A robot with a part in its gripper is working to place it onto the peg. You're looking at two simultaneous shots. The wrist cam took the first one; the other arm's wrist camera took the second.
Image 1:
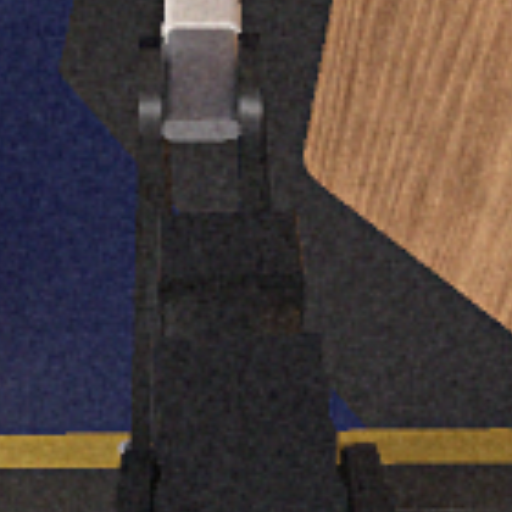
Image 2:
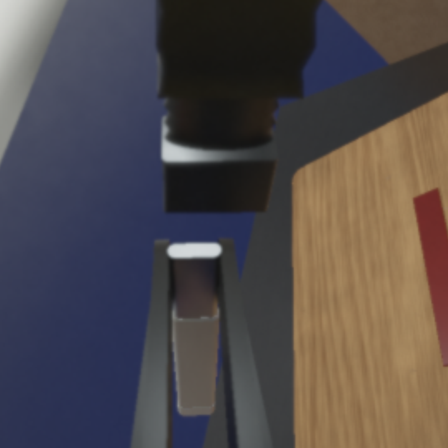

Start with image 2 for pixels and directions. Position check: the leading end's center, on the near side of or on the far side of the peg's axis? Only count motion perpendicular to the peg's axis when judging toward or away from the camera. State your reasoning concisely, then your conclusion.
Image 2: leading end at (214, 191), peg at (194, 250)
Image 1: leading end at (227, 242), peg at (200, 129)
Let g be the gap along the axis, d the offset away from image 2's camera, and s the offset to the right in image 2
s ≈ 3.9 mm
In image 2 it looks 10.8 mm out along the axis: 0.58 g + 0.82 d - 0.02 s = 10.8
In image 1 it looks 14.9 mm out along the axis: 0.52 g - 0.85 d + 0.01 s = 14.9
Solving: g = 23.3 mm, d = -3.2 mm
=> near side
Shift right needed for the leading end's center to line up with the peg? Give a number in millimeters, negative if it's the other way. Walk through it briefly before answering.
Leading end at (214, 191), peg at (194, 250)
Gap along the axis ≈ 23.4 mm
Pushed straight on, it lands at (211, 262)
Its miss has a component of 17.5 px right
Scale that way ≈ 4.52 px/mm
Offset = 17.5 / 4.52 = 3.9 mm
=> -3.9
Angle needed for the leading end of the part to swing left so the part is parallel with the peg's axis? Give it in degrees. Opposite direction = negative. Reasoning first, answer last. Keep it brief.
Leading end at (214, 191)
30 mm back along its center line: (226, 55)
If it were straight, that would be at (218, 54)
The difference has a component of 8.1 px right
At about 6.96 px/mm, that's 8.1 / 6.96 = 1.2 mm
Its tail end leans asin(1.2 / 30) = 2° that way, so its leading end points left
=> -2
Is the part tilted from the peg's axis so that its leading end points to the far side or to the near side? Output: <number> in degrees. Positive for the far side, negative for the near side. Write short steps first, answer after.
Leading end at (214, 191)
30 mm back along its center line: (226, 55)
If it were straight, that would be at (218, 54)
The difference has a component of 1.0 px to the near side
At about 4.22 px/mm, that's 1.0 / 4.22 = 0.2 mm
Its tail end leans asin(0.2 / 30) = 0° that way
=> 0
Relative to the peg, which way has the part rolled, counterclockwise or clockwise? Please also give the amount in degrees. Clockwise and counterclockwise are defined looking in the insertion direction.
0 deg
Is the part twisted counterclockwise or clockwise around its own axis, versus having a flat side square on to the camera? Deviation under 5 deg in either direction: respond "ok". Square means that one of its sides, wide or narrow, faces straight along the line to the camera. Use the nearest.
counterclockwise
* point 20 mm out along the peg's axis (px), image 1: (199, 208)
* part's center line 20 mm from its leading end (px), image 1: (234, 339)
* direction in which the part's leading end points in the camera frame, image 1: [-0.06, -0.71, 0.70]
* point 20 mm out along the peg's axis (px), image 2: (193, 191)
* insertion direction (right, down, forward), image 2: [0.00, 0.61, 0.79]
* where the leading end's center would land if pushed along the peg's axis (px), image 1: (226, 148)
